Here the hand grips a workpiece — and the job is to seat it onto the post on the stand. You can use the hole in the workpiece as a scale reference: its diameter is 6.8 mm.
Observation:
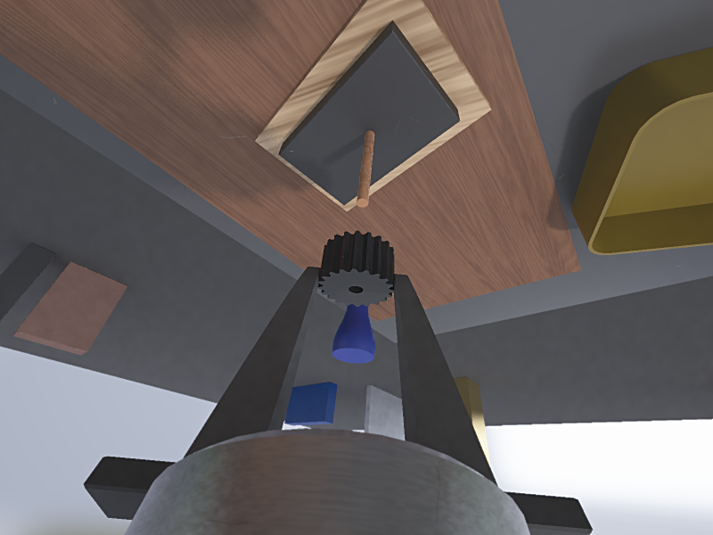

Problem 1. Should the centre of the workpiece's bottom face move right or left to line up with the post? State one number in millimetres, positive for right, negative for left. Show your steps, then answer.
Leading end at [359, 253], post at [362, 203]
Gap along the axis ≈ 32.7 mm
Pushed straight on, it lands at [363, 207]
Its miss has a component of 1.9 px right
Scale that way ≈ 1.82 px/mm
Offset = 1.9 / 1.82 = 1.0 mm
Answer: -1.0
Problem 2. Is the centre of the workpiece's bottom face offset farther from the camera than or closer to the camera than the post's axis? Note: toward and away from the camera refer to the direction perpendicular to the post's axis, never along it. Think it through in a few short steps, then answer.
Leading end at [359, 253], post at [362, 203]
Gap along the axis ≈ 32.7 mm
Pushed straight on, it lands at [363, 207]
Its miss has a component of 4.1 px farther from the camera
Scale that way ≈ 1.36 px/mm
Offset = 4.1 / 1.36 = 3.0 mm
Answer: Farther
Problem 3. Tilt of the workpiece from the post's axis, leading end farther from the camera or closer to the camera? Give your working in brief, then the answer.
If it were straight, the workpiece would be seen about 52° from end-on
It's seen about 54° from end-on
Its rear end leans 54 - 52 = 2° farther from the camera, so its leading end points closer to the camera
Answer: Closer
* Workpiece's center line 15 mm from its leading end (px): [356, 279]
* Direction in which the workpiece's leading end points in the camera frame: [0.07, -0.84, 0.54]
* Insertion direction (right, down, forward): [0.09, -0.81, 0.58]
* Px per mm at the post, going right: 1.8
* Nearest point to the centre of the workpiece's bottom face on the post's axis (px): [357, 249]
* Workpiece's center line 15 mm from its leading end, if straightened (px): [356, 278]
